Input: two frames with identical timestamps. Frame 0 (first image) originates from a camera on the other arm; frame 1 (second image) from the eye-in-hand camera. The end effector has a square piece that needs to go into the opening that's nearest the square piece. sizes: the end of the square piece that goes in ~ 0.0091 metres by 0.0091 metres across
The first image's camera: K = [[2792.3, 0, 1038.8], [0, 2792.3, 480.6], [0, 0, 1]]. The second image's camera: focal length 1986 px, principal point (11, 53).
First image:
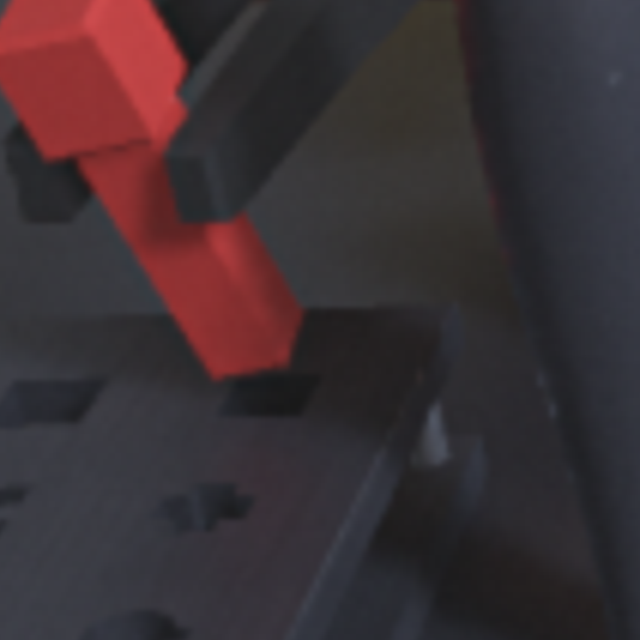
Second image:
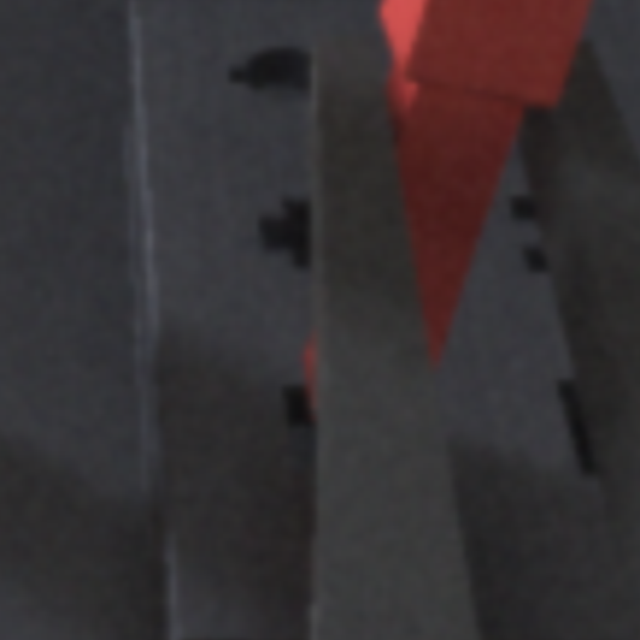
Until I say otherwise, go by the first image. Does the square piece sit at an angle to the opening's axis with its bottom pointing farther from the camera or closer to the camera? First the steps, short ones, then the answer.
If it were straight, the square piece would be seen about 65° from end-on
It's seen about 57° from end-on
Its top leans 65 - 57 = 8° closer to the camera, so its bottom points farther from the camera
Answer: Farther
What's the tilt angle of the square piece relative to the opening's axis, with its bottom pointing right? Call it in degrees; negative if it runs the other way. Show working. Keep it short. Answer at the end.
Bottom at (261, 348)
30 mm back along its center line: (138, 147)
If it were straight, that would be at (209, 107)
The difference has a component of 76.9 px left
At about 9.42 px/mm, that's 76.9 / 9.42 = 8.2 mm
Its top leans asin(8.2 / 30) = 16° that way, so its bottom points right
Answer: 16
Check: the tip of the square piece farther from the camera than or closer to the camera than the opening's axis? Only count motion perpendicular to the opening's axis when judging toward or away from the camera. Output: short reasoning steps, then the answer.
The first image: bottom at (261, 348), opening at (269, 395)
The second image: bottom at (355, 402), opening at (342, 427)
Let g be the gap along the axis, d the offset away from the first image's camera, and s the offset to the right in the first image
s ≈ 0.2 mm
In the first image it looks 5.6 mm out along the axis: 0.9 g + 0.43 d = 5.6
In the second image it looks 2.4 mm out along the axis: 0.66 g - 0.62 d - 0.42 s = 2.4
Solving: g = 5.4 mm, d = 1.7 mm
Answer: Farther
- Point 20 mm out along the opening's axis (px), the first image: (235, 239)
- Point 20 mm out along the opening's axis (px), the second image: (364, 272)
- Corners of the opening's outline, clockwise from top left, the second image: (281, 385), (390, 385), (406, 471), (292, 471)
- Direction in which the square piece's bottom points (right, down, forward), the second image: [-0.19, 0.89, 0.41]
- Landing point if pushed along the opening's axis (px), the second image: (349, 441)
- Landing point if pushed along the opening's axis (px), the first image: (270, 389)
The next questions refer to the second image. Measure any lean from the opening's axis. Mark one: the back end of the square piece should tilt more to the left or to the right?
left
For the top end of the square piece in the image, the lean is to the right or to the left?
right
